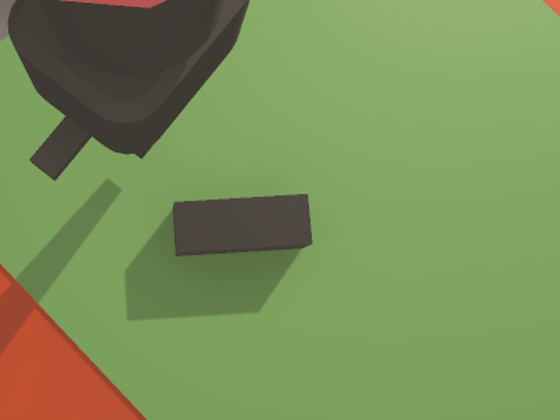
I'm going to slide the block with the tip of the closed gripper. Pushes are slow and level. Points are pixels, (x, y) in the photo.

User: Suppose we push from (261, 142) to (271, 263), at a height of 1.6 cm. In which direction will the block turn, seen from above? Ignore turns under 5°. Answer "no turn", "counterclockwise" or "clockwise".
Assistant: clockwise
